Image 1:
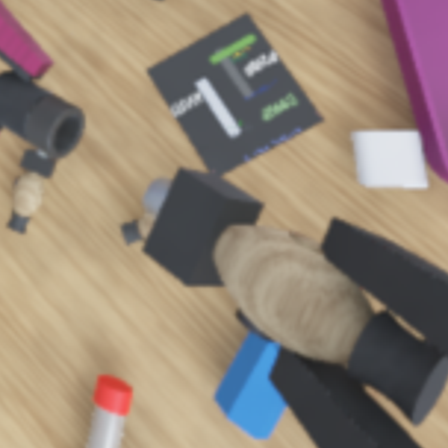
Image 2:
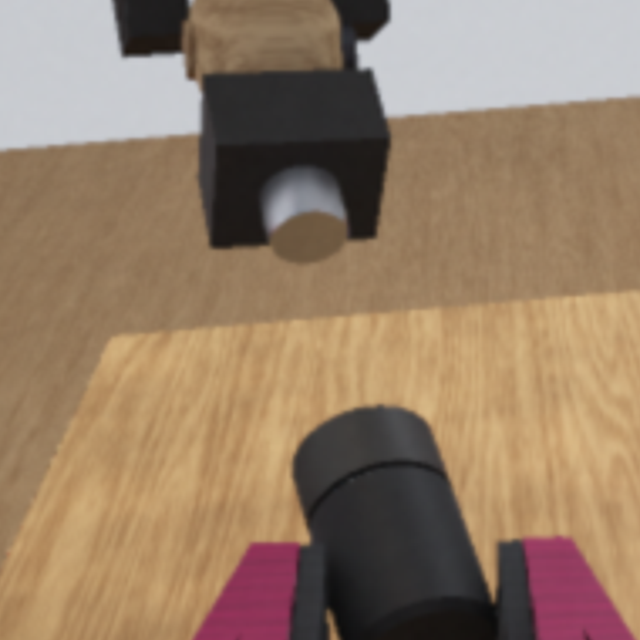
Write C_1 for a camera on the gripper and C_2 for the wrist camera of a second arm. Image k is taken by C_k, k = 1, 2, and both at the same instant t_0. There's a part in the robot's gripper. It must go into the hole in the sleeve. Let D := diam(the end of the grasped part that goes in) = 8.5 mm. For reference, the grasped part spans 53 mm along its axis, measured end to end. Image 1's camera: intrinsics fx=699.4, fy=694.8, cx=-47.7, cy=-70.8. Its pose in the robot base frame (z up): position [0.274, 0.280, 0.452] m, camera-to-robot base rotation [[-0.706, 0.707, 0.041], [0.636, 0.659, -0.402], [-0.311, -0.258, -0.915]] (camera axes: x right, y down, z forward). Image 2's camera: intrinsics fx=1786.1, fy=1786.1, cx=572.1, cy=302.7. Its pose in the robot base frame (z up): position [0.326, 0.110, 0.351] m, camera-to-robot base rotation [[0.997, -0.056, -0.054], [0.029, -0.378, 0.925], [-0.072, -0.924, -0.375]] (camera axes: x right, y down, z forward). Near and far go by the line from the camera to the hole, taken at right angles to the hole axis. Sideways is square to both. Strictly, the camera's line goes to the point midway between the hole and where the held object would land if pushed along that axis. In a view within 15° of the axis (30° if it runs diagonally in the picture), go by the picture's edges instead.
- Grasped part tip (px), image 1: (155, 193)
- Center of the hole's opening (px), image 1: (67, 134)
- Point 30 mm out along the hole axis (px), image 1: (176, 198)
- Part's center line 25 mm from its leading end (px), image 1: (263, 269)
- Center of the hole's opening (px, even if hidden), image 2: (362, 453)
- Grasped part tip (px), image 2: (309, 238)
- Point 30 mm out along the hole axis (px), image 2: (296, 248)
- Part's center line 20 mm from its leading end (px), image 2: (280, 107)
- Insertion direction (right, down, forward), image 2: [0.31, 0.68, -0.67]
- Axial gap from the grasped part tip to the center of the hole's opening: 27 mm
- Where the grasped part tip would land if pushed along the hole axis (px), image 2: (371, 425)
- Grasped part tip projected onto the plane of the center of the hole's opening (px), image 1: (58, 134)
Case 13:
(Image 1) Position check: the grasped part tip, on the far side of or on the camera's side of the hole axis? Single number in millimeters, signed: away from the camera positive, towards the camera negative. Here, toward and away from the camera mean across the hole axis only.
-4
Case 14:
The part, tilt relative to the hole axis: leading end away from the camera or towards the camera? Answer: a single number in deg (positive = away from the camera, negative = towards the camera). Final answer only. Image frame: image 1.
5
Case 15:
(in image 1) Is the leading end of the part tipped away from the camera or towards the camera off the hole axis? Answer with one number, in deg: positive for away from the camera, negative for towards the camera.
5
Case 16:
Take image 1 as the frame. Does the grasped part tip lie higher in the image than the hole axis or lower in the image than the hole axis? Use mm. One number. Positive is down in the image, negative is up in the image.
1
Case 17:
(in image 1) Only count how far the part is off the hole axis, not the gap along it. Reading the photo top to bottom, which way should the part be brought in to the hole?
Toward the top
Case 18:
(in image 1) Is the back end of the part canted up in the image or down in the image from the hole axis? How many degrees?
4 degrees down
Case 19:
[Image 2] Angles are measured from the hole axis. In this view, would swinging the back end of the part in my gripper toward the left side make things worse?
No
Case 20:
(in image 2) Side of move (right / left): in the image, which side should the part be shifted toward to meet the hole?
Left
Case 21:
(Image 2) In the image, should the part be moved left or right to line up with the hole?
Left
